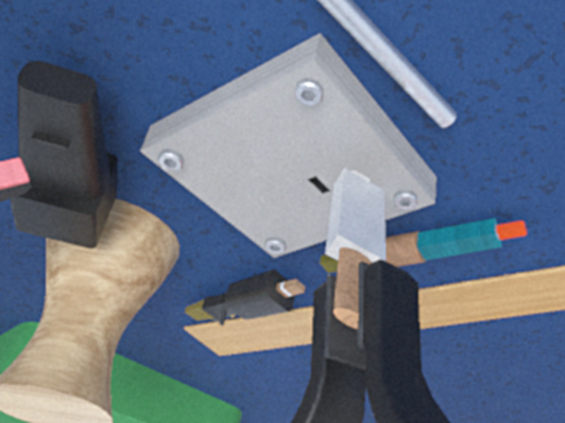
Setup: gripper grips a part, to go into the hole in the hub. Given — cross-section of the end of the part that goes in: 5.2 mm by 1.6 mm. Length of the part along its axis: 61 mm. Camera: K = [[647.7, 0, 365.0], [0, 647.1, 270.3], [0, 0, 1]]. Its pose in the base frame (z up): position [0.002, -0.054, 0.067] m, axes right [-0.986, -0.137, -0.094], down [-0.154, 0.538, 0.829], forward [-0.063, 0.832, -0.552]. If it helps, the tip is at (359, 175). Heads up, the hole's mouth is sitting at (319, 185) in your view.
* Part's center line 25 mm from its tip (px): (357, 221)
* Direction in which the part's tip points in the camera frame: [0.01, -0.52, 0.86]
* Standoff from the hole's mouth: 0.7 mm
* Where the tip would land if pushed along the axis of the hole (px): (359, 173)

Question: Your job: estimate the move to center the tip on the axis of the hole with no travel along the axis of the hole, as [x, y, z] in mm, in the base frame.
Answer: [9.6, 6.8, 0.0]

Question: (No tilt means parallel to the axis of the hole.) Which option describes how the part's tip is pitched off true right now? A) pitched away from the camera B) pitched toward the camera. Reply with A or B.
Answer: A

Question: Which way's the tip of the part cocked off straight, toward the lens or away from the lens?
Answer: Away

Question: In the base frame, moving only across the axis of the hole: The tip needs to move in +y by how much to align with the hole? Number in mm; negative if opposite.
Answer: 6.8

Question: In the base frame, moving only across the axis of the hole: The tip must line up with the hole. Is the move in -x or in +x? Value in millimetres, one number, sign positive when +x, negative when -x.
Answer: 9.6

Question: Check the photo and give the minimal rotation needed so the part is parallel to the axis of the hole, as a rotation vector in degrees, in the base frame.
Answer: [-26, 1, 0]

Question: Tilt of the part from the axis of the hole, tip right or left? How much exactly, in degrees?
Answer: 1.0° left

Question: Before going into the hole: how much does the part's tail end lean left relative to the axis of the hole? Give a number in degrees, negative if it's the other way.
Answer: -1.0

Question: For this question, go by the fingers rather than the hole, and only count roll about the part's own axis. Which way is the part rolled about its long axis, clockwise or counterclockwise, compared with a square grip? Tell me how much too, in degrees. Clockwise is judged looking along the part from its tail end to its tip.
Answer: 20.4° counterclockwise

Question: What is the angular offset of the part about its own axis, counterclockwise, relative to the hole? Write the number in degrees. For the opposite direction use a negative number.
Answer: 25.7

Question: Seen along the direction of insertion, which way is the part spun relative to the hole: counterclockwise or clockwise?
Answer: It's spun counterclockwise.

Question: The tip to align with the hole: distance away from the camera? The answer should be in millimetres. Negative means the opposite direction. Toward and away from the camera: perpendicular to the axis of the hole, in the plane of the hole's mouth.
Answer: 6.8
